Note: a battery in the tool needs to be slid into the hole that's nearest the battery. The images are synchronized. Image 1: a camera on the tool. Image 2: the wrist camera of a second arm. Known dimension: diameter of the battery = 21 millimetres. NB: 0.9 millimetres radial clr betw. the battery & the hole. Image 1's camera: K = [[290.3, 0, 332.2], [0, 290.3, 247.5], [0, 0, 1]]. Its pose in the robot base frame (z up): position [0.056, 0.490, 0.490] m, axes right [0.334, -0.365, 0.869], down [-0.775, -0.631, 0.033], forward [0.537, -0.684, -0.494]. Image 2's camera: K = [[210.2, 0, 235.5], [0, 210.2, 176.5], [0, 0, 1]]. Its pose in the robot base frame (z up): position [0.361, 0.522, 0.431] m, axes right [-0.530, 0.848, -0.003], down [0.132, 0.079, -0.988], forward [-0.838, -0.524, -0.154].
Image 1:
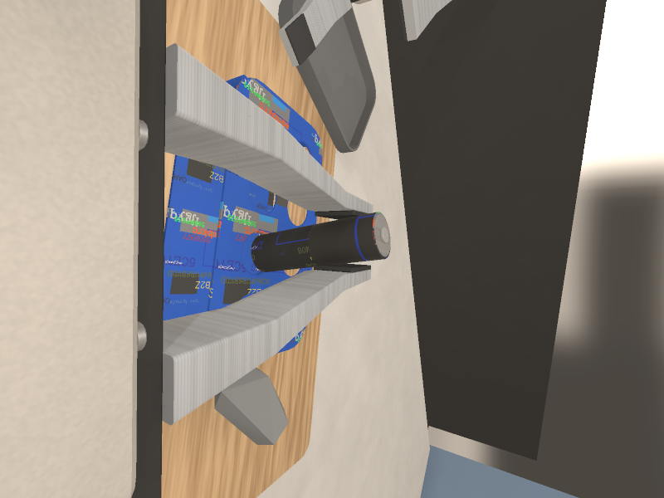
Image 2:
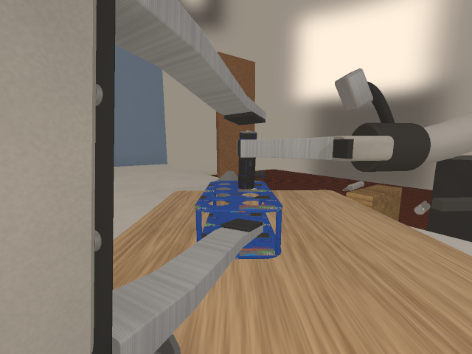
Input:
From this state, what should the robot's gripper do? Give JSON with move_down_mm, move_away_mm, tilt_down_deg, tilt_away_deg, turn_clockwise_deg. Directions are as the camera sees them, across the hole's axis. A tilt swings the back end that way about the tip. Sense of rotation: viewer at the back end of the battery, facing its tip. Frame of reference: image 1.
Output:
{"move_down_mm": 0.2, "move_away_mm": -3.7, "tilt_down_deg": 9, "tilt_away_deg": 1, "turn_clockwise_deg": 0}
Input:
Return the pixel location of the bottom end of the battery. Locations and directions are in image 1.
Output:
[264, 253]
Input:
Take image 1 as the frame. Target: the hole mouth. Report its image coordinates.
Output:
[257, 253]
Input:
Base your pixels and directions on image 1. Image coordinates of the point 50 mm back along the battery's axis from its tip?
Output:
[343, 241]
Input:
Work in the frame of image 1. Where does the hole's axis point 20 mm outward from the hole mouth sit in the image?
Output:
[286, 255]
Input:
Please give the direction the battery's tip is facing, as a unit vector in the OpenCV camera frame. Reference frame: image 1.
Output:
[-0.86, 0.12, 0.50]
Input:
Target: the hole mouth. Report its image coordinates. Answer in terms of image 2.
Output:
[248, 188]
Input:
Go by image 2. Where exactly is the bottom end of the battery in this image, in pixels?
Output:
[246, 186]
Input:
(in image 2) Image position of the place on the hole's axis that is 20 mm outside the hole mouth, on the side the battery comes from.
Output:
[249, 172]
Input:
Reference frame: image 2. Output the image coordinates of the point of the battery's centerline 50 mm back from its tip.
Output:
[247, 148]
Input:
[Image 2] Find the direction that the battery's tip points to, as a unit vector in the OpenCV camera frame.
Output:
[-0.02, 0.95, 0.30]
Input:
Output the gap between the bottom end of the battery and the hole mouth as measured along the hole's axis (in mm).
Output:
2 mm
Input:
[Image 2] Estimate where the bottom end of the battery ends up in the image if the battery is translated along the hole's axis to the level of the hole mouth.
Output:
[246, 188]
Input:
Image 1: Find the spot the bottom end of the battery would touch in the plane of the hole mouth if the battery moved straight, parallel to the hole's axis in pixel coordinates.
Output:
[262, 253]
